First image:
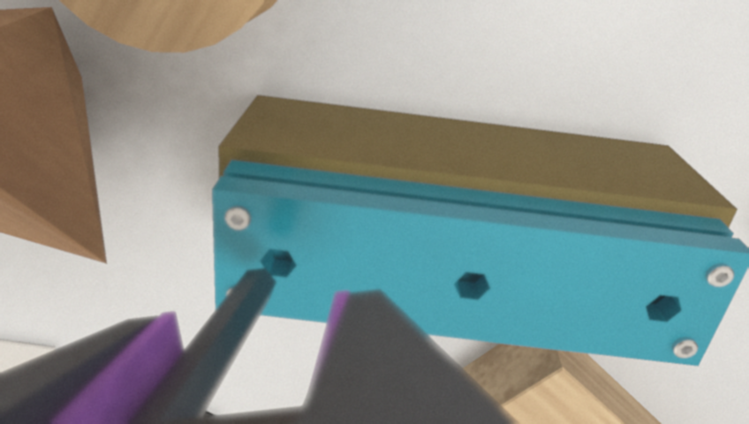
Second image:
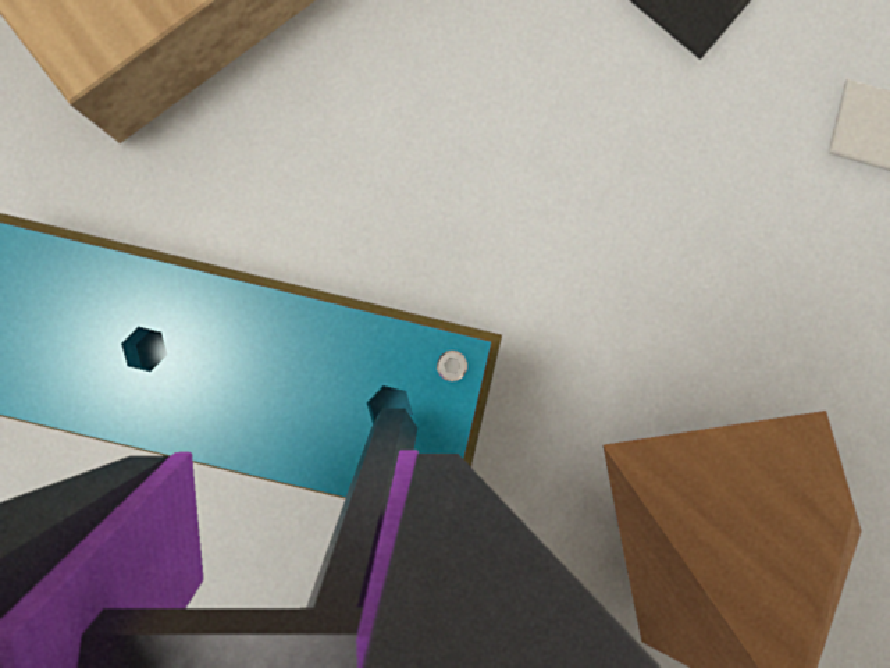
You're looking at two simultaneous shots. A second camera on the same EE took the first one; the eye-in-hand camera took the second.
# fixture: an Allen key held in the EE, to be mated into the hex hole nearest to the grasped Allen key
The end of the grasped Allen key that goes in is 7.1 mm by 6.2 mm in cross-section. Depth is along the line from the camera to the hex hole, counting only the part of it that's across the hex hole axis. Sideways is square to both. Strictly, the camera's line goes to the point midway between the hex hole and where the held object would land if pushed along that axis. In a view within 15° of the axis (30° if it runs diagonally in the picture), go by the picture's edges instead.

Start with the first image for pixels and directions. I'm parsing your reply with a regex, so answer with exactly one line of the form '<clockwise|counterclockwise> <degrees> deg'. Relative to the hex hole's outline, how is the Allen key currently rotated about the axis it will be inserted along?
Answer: counterclockwise 14.6 deg

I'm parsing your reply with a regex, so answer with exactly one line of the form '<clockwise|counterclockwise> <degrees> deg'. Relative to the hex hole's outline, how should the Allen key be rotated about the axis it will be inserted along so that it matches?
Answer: clockwise 14.6 deg

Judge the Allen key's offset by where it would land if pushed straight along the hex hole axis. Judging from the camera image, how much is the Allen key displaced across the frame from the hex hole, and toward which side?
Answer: 2.3 mm toward the left

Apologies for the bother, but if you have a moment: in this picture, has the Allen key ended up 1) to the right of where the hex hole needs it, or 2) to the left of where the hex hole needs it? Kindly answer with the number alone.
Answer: 2

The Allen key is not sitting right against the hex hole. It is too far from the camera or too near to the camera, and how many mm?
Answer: Too near to the camera, by 1.6 mm.

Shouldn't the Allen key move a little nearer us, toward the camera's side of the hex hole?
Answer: No

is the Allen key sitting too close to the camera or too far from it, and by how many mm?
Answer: too close to the camera, 1.6 mm

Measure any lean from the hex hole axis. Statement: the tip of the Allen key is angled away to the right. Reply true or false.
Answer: true

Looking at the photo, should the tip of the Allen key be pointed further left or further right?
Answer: It should be pointed further left.

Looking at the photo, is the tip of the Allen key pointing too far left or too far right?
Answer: It's pointing too far right.

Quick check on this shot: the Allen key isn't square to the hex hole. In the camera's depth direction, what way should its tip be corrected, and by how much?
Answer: Toward the camera, 15.4°

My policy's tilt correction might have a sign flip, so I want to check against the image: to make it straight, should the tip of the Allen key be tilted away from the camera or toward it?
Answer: The tip should be tilted toward the camera.

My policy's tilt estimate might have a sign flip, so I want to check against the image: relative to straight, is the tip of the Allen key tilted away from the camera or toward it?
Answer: The tip is tilted away from the camera.
